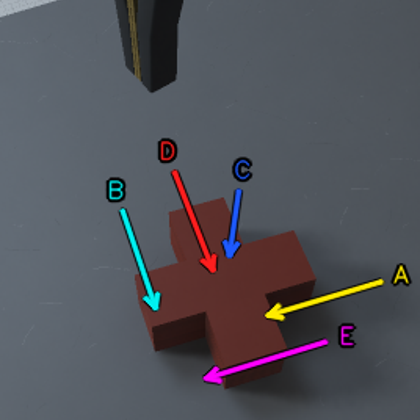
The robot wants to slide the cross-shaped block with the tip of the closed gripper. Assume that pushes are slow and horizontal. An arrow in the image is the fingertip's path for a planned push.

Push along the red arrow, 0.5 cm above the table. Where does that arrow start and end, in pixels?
From (174, 172) to (212, 269)

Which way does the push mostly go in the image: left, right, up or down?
down

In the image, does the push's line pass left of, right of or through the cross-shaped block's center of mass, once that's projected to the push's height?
Through it

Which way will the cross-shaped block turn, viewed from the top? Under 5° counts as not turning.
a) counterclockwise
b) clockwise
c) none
c
